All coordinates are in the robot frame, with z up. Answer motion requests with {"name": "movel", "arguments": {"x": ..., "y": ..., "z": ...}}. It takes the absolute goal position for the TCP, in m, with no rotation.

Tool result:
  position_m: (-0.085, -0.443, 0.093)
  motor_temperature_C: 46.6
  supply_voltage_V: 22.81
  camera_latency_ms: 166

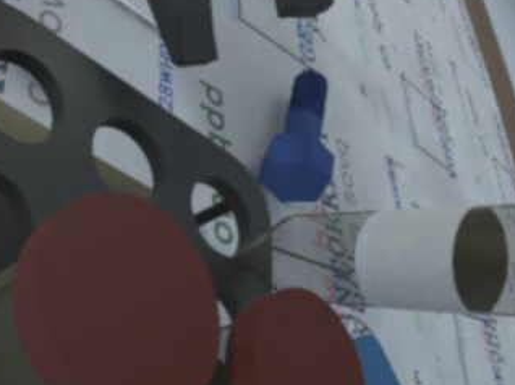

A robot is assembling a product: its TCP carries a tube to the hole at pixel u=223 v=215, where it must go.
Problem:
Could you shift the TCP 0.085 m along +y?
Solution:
{"name": "movel", "arguments": {"x": -0.085, "y": -0.358, "z": 0.093}}
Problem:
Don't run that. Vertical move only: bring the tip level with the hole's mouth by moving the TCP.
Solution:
{"name": "movel", "arguments": {"x": -0.085, "y": -0.443, "z": 0.092}}
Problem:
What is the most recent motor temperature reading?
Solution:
46.6 C
